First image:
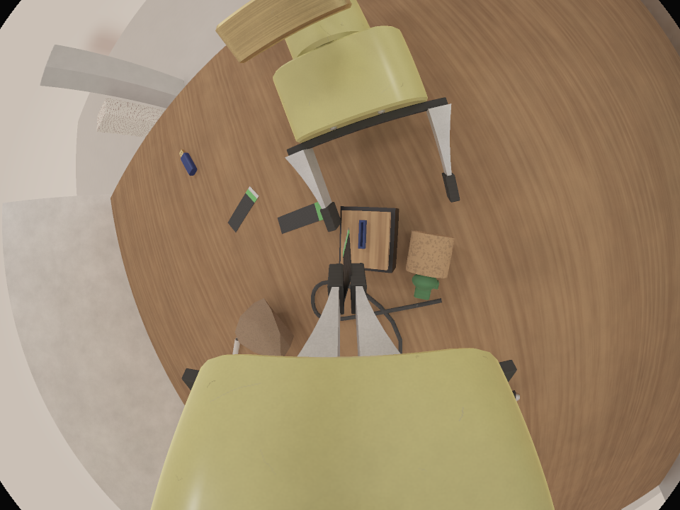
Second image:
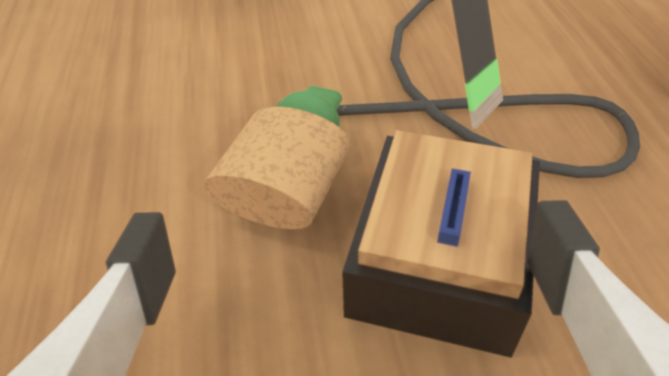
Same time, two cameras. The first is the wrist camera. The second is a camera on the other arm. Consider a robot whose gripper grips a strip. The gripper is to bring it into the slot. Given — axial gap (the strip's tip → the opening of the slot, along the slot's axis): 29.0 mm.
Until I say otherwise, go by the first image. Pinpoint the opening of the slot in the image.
x=361, y=234

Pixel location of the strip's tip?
x=345, y=239

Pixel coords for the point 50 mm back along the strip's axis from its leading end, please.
x=347, y=280

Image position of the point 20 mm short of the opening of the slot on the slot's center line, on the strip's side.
x=354, y=236

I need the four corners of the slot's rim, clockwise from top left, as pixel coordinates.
x=360, y=222, x=363, y=222, x=362, y=246, x=360, y=246

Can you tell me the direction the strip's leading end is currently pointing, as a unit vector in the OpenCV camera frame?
[0.01, -0.50, 0.87]

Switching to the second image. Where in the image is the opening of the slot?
x=455, y=199

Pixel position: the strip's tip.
x=488, y=113

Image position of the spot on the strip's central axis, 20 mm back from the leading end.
x=474, y=25

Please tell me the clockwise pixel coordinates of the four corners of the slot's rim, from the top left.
x=457, y=172, x=464, y=173, x=454, y=228, x=447, y=226

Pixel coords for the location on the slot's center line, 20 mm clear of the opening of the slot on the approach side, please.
x=467, y=143

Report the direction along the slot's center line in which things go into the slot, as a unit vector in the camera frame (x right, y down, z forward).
[0.03, 0.68, 0.74]

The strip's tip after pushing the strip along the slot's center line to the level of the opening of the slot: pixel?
x=469, y=198

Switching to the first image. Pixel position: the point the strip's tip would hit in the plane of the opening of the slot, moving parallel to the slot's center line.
x=357, y=235

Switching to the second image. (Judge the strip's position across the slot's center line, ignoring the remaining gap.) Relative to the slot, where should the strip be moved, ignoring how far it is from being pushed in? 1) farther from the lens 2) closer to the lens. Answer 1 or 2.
2

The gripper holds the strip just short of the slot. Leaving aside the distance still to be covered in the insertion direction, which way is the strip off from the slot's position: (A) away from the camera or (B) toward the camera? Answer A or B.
A

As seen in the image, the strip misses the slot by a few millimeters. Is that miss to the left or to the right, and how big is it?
To the right, 3 mm

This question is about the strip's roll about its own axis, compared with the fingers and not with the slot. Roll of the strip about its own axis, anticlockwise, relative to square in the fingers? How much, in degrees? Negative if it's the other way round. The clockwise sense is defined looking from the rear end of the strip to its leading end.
-13

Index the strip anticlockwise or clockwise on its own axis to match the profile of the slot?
anticlockwise

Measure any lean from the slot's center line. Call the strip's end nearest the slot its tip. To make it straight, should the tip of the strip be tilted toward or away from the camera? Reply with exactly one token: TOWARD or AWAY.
AWAY

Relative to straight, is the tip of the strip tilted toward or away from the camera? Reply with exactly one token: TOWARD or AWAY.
TOWARD
